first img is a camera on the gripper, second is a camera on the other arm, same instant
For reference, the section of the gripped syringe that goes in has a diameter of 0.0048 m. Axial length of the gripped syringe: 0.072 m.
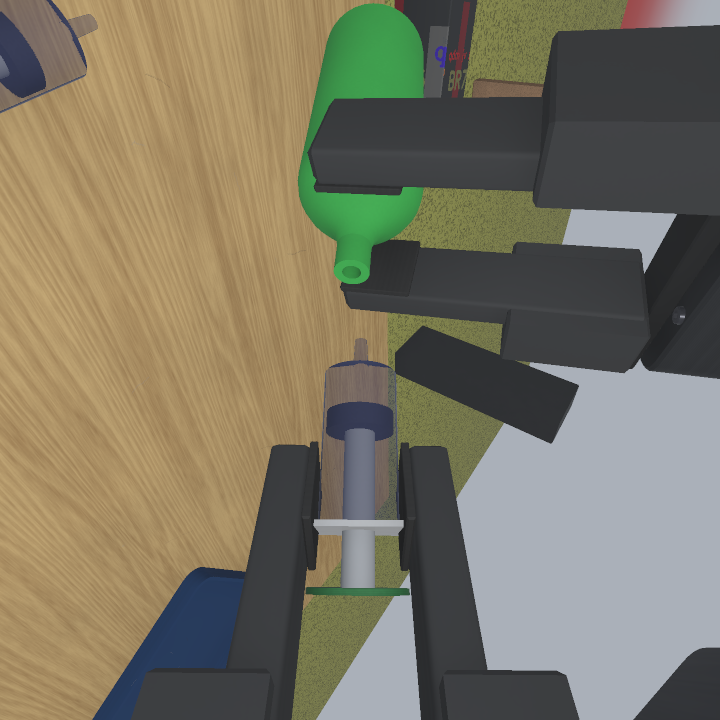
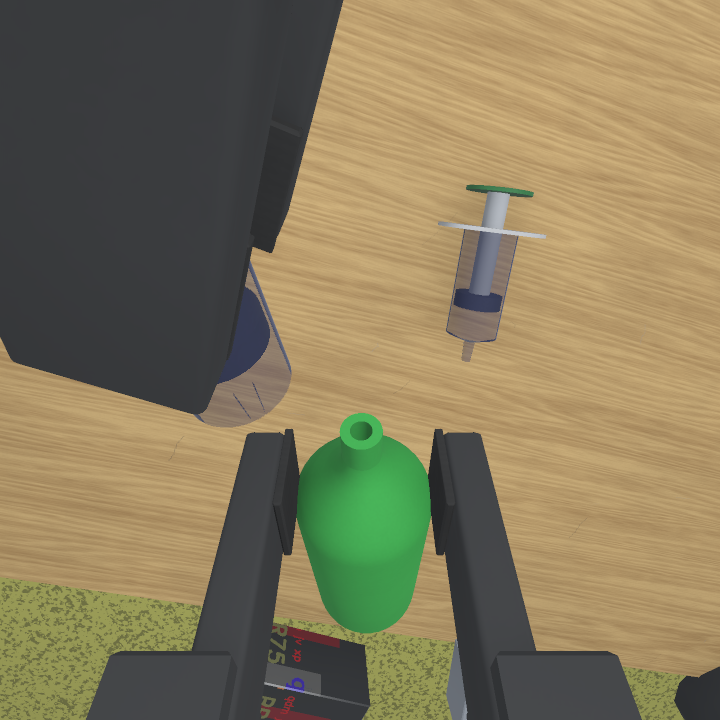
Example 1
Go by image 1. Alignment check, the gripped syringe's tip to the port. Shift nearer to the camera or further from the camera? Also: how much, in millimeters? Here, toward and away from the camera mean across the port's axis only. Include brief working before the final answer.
Image 1: tip at (361, 340), port at (351, 272)
Image 2: tip at (256, 412), port at (361, 430)
Let g be the gap along the axis, d the offset away from image 1's camera, and s the offset to the right in image 1
s ≈ 4.8 mm
In image 1 it looks 21.1 mm out along the axis: 0.75 g + 0.66 d - 0.02 s = 21.1
In image 2 it looks -23.6 mm across the axis (right is positive): -0.97 d - 0.24 s = -23.6
Solving: g = 7.9 mm, d = 23.1 mm
=> nearer, 23.1 mm

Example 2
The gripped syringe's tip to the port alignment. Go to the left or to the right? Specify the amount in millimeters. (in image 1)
left, 4.8 mm

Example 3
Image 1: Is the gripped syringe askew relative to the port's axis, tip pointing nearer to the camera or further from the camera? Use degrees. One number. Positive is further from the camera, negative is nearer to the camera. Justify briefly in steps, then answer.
If it were straight, the gripped syringe would be seen about 57° from end-on
It's seen about 62° from end-on
Its back end leans 62 - 57 = 5° further from the camera, so its tip points nearer to the camera
=> -5

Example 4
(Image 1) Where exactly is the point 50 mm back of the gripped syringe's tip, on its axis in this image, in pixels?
(358, 502)

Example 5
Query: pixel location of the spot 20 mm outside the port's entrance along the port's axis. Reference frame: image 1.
(345, 329)

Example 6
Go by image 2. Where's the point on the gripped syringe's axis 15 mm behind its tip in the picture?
(234, 372)

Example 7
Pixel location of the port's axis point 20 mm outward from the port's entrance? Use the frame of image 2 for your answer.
(359, 377)

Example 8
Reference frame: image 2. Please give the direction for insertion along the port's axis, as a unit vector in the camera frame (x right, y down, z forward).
[0.02, 0.66, 0.75]

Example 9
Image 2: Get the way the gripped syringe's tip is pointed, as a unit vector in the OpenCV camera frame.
[0.11, 0.62, 0.77]

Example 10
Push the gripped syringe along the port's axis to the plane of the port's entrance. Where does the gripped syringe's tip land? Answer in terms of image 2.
(262, 431)

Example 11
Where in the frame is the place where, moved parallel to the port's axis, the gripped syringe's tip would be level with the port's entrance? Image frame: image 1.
(362, 320)
